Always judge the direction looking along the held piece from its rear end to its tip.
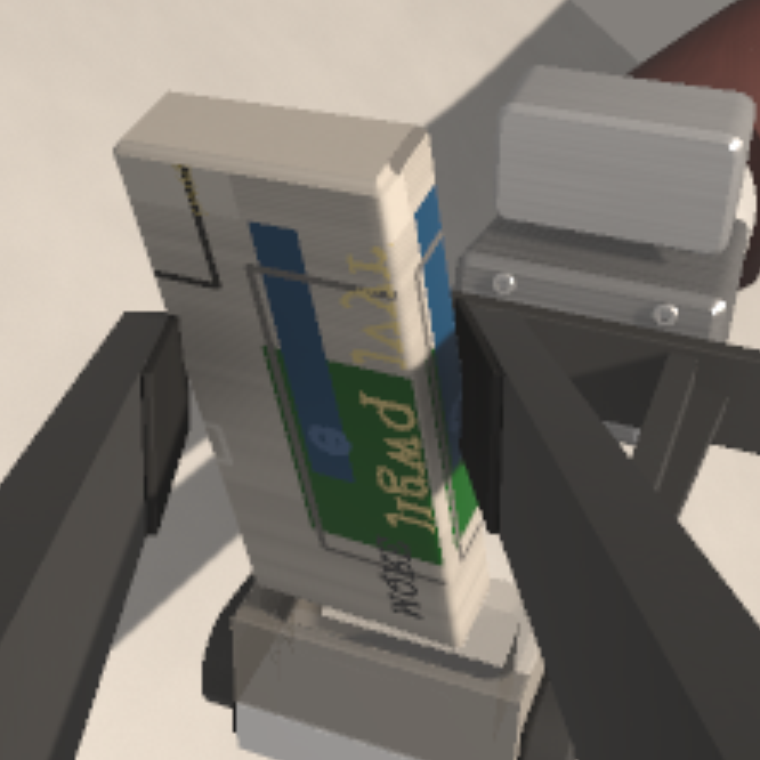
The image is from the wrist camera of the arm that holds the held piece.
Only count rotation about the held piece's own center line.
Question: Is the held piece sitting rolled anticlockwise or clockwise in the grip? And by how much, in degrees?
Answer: 27° clockwise

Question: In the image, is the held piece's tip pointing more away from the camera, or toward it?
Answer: Away
